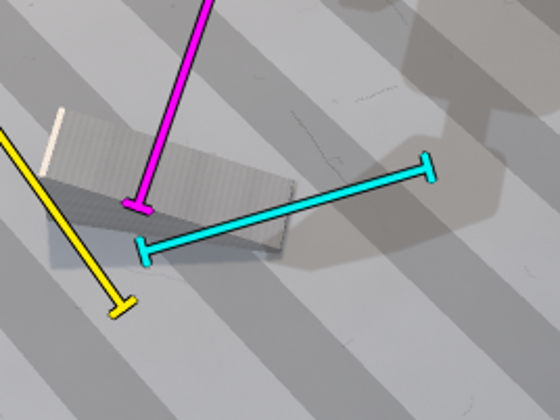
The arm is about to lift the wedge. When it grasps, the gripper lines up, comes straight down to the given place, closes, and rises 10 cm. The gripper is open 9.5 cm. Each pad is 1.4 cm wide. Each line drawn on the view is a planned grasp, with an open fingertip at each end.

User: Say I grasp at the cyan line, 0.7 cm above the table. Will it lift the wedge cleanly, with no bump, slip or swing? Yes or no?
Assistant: No
